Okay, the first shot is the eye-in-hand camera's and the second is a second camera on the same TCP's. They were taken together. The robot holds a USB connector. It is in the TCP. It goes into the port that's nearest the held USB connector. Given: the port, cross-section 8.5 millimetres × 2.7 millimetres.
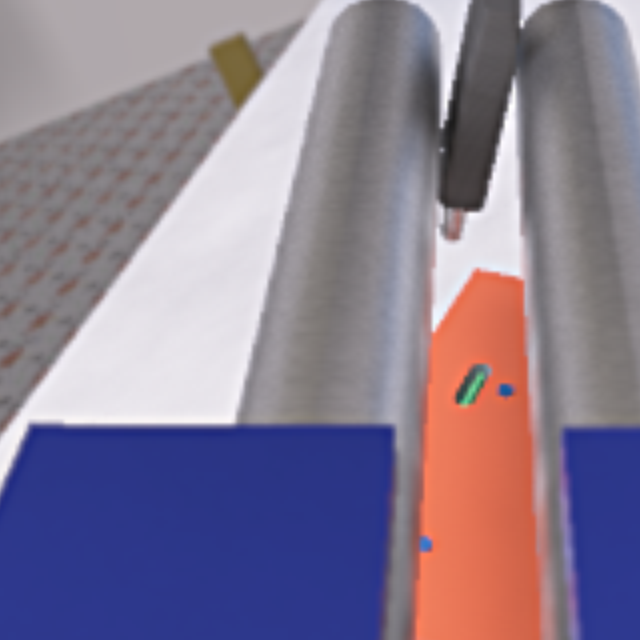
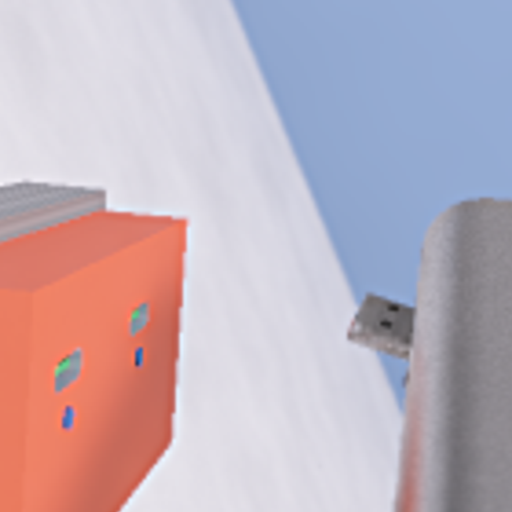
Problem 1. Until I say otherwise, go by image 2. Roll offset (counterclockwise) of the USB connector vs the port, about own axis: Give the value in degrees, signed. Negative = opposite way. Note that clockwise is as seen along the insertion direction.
20
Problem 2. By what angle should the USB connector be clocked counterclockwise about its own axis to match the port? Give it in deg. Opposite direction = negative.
-20
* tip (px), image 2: [356, 315]
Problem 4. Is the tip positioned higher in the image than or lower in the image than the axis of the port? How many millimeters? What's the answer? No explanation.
higher, 2.4 mm
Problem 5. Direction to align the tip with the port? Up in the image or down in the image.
down
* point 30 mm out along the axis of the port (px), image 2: [425, 345]
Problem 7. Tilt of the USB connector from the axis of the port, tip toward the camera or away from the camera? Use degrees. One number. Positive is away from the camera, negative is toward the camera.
3
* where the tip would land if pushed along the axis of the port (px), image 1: [451, 381]
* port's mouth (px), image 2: [139, 318]
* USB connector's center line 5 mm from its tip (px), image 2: [402, 331]
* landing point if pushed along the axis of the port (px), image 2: [140, 294]
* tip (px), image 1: [451, 219]
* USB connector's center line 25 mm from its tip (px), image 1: [490, 41]
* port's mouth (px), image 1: [472, 384]
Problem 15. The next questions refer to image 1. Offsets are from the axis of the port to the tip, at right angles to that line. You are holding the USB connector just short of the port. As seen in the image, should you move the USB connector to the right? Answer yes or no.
Yes
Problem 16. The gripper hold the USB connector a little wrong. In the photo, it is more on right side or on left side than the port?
Left side
